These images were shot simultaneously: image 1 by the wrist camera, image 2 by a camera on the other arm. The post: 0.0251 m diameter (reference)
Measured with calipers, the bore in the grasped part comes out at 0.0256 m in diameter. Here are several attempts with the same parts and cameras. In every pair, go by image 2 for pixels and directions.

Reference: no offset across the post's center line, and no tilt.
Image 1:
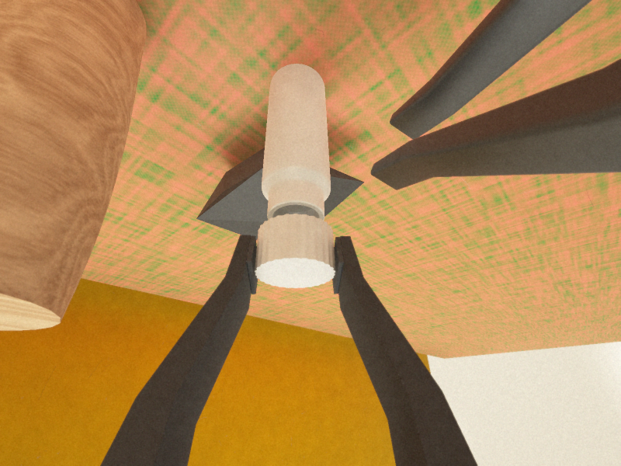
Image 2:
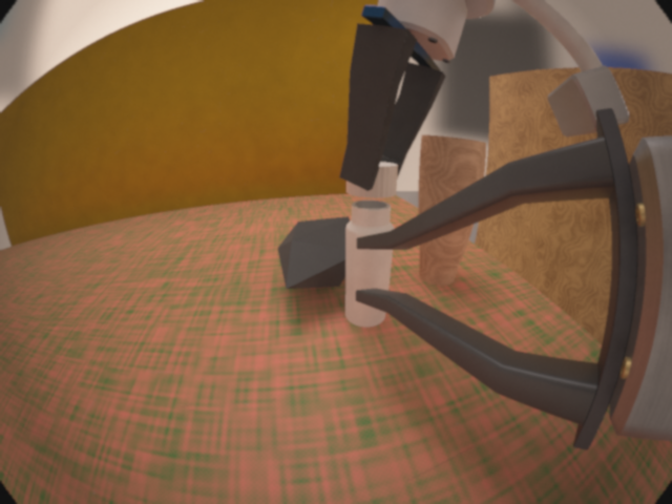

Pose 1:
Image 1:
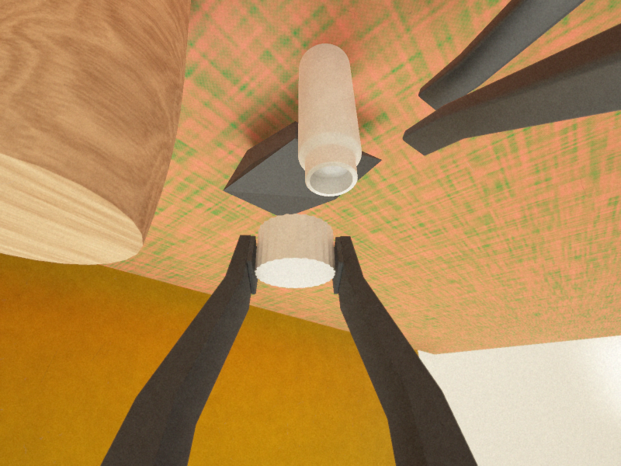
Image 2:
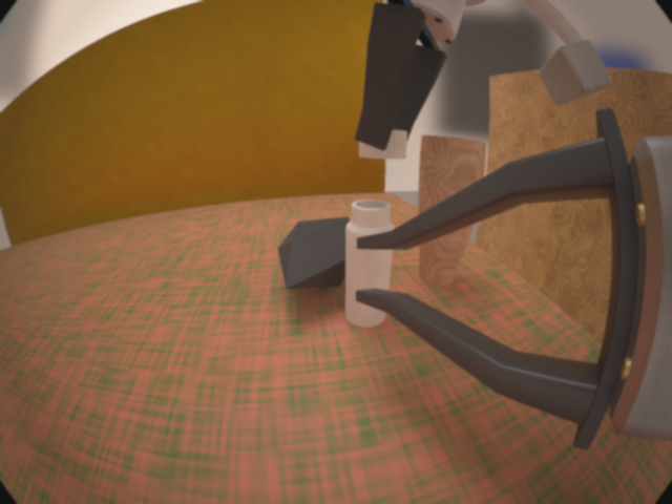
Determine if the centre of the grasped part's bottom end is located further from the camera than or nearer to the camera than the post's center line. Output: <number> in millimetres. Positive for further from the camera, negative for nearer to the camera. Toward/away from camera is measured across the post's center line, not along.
15
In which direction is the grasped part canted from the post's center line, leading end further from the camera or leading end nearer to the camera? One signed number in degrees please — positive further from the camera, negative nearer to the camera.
0
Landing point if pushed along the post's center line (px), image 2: (381, 199)
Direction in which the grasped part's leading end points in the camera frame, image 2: [0.01, 0.90, 0.43]

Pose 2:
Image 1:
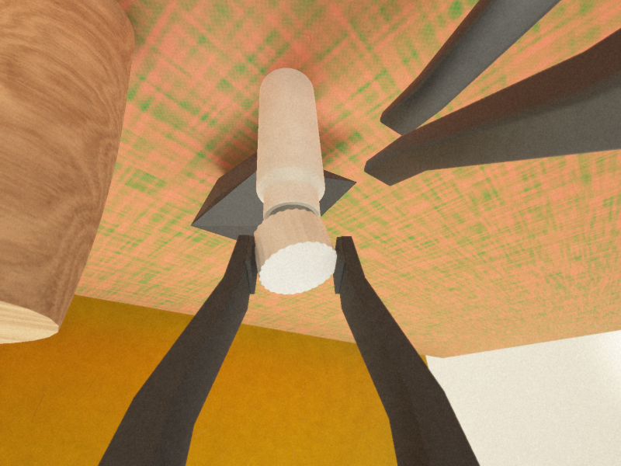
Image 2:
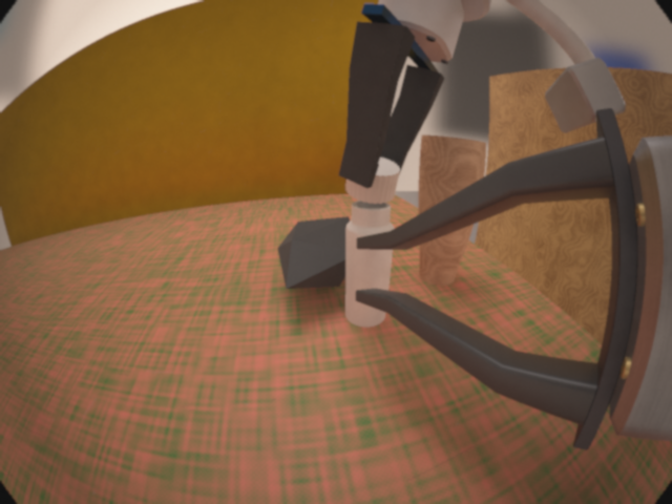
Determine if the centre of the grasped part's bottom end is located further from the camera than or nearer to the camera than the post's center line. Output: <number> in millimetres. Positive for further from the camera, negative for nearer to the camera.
2
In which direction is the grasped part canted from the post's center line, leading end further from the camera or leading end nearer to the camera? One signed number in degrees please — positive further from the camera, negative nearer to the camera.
16
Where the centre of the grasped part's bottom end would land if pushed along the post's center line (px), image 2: (369, 203)
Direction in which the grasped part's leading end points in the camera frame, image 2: [-0.07, 0.74, 0.67]
